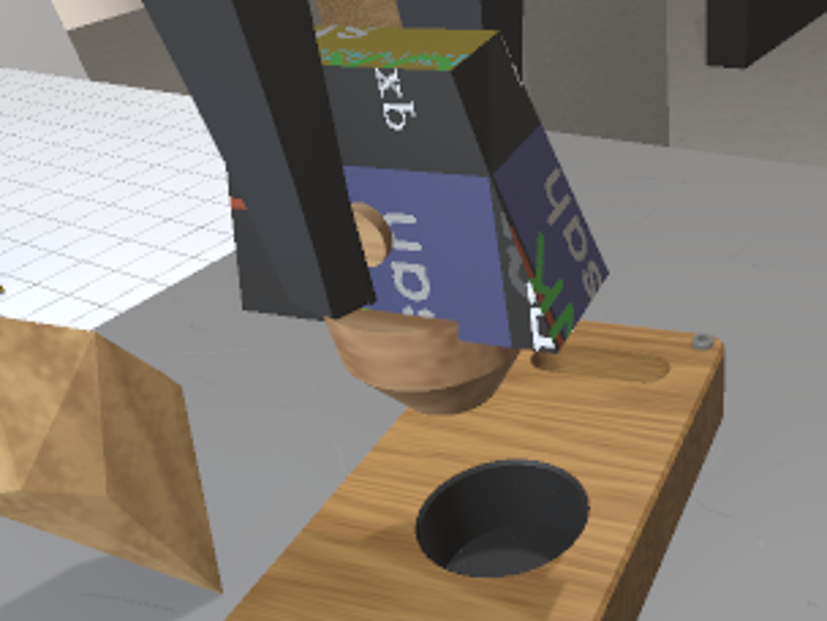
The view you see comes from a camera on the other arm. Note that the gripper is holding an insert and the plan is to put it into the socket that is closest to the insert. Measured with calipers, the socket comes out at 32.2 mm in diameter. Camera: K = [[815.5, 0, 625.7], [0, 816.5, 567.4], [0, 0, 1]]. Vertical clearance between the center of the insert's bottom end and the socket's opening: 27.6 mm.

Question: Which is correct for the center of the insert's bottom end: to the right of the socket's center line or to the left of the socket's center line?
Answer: Left
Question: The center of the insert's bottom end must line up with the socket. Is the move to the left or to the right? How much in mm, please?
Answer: 3.3 mm right
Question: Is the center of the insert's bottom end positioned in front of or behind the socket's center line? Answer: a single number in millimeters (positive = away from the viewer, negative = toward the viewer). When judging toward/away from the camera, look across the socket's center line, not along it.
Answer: 4.2
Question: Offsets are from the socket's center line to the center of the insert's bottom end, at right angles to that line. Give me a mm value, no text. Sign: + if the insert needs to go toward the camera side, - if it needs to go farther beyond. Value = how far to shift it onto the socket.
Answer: 4.2
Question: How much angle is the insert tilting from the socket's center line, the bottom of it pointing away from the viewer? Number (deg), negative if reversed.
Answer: 2.7
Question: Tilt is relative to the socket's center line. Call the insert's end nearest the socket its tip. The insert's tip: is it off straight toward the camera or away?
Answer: Away, by 2.7°.
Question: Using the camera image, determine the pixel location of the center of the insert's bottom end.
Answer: [451, 384]
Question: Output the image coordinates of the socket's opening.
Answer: [502, 514]
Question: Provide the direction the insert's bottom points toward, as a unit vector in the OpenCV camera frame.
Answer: [0.07, 0.65, 0.75]
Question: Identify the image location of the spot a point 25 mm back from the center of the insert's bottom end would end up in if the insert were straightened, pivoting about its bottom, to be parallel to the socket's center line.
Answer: [415, 243]
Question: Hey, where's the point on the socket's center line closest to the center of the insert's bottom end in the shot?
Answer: [474, 393]
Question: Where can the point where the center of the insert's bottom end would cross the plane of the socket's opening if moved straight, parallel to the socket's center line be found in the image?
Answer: [482, 504]
